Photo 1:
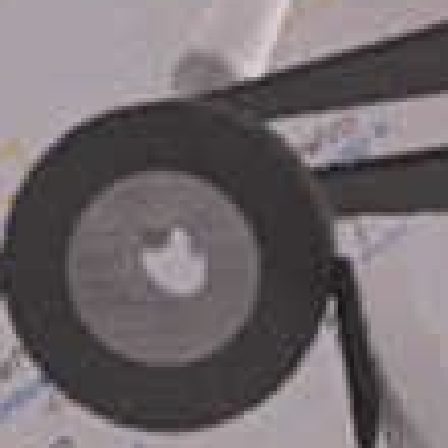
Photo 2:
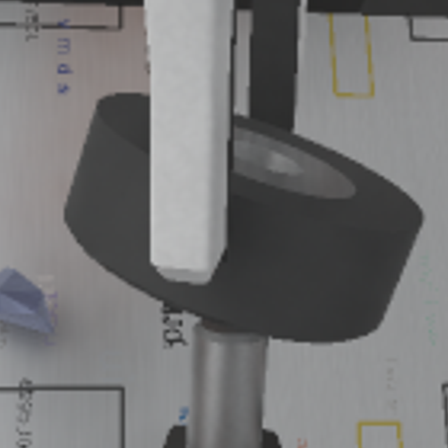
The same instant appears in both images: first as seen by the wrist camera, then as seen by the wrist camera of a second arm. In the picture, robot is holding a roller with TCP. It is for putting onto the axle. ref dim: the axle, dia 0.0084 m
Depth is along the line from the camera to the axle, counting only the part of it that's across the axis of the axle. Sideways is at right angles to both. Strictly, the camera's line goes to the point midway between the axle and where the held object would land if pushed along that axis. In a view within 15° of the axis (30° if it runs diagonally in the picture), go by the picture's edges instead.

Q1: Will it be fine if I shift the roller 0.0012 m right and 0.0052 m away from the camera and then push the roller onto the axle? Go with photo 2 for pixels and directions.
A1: Not yet. Swing the roller's back end 16° left and 2° away from the camera, pivoting on its leading end. Then make that move, and guide it straight on.
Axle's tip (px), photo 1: (147, 220)
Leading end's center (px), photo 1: (181, 253)
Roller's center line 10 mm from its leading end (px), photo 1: (165, 266)
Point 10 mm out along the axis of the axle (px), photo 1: (131, 254)
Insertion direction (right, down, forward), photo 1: [0.16, -0.37, 0.92]
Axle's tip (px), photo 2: (231, 323)
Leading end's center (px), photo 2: (223, 264)
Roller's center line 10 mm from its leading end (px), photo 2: (255, 175)
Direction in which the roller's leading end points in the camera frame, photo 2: [-0.32, 0.90, 0.29]
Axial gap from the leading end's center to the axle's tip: 0.0083 m
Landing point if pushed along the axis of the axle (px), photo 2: (218, 340)
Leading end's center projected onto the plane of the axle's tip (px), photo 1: (192, 225)
